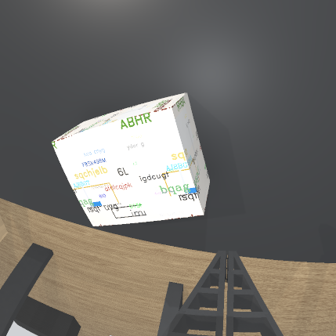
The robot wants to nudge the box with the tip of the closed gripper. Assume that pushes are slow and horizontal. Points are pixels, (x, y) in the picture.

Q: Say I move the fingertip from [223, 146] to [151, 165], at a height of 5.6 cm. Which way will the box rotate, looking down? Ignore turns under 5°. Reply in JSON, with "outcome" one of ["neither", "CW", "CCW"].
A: {"outcome": "neither"}
